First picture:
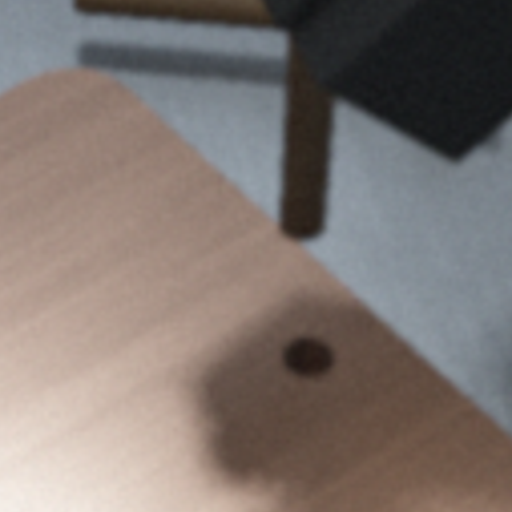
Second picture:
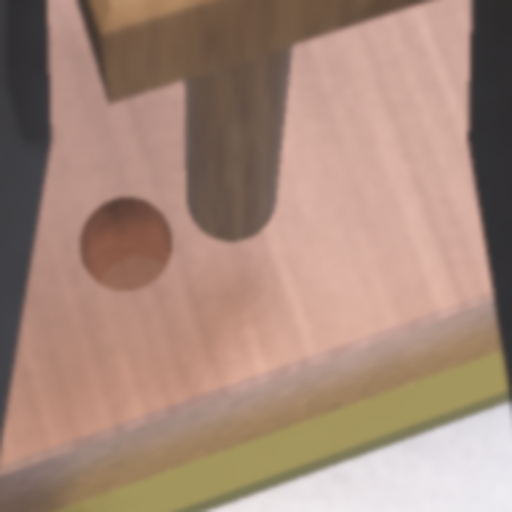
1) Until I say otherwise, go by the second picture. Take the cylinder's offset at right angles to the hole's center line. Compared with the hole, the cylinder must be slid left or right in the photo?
Left

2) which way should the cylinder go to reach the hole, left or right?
left

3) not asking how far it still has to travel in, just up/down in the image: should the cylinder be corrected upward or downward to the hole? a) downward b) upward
b

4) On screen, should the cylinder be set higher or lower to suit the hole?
higher

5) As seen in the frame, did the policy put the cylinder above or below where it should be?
Below

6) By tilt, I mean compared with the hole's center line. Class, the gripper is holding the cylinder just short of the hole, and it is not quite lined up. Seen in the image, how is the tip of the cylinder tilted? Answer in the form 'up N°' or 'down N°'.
down 2°

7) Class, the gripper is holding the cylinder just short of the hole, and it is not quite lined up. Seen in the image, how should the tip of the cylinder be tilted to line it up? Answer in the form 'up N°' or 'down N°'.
up 2°

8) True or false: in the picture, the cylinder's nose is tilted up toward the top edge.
False
